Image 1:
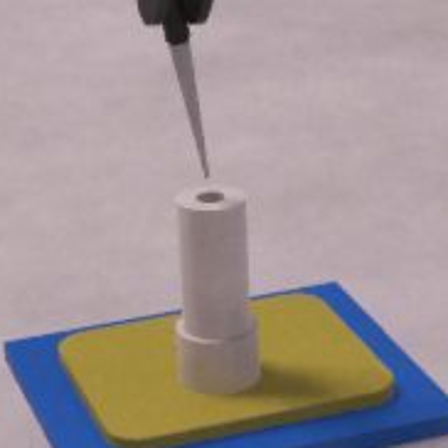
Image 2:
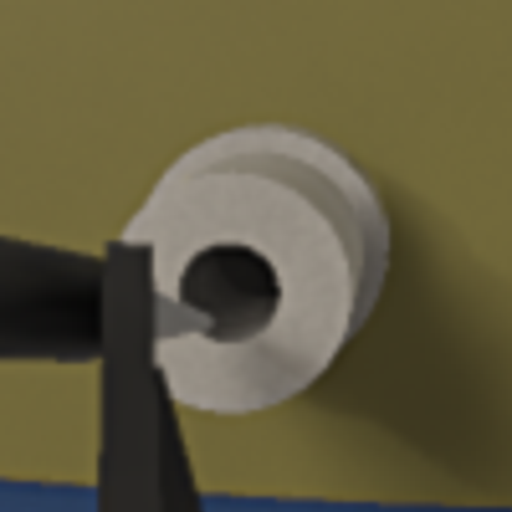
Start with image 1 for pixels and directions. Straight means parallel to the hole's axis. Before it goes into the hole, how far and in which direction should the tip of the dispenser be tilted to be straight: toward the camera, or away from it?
5° away from the camera
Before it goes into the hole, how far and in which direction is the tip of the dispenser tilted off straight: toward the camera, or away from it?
5° toward the camera
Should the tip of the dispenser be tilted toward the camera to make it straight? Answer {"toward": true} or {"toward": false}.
{"toward": false}
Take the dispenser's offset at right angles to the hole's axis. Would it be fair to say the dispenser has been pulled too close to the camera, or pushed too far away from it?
pulled
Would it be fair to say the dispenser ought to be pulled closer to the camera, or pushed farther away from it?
pushed
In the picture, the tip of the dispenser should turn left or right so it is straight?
left
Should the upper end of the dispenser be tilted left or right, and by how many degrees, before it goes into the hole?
Right, 9 degrees
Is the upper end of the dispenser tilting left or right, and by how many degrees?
Left, 9 degrees
